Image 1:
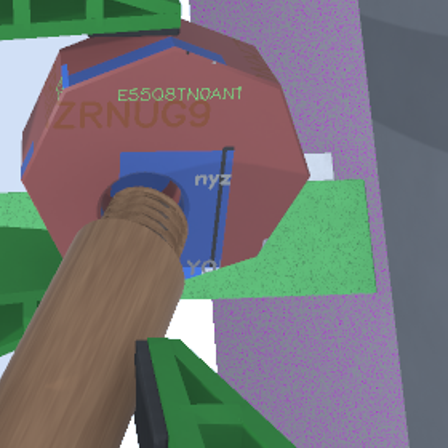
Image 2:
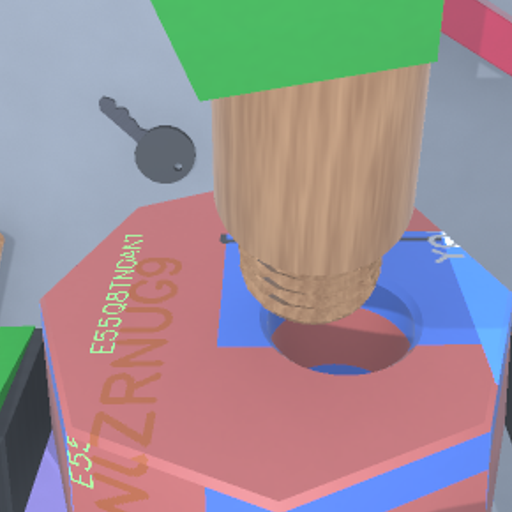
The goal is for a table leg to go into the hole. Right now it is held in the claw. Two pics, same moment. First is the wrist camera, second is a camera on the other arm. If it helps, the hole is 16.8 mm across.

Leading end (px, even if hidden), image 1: (148, 220)
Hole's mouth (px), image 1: (142, 210)
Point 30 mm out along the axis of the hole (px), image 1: (168, 327)
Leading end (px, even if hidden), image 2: (310, 259)
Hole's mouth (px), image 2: (340, 315)
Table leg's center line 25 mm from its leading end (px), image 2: (317, 106)
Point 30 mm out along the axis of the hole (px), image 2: (342, 67)
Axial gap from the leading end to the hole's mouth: 7.3 mm
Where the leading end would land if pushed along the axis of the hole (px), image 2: (310, 316)
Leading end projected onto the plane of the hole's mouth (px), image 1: (142, 196)
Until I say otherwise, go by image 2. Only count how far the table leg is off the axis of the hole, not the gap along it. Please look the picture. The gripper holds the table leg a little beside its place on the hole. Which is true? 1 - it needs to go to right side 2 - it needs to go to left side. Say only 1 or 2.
1
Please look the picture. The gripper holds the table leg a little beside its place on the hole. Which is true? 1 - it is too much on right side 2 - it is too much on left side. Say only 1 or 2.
2
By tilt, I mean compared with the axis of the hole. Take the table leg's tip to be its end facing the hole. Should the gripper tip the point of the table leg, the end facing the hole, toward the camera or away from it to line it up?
Toward the camera
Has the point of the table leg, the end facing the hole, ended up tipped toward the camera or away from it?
Away from it
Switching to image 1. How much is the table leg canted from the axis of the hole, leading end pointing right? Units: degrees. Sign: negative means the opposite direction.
24
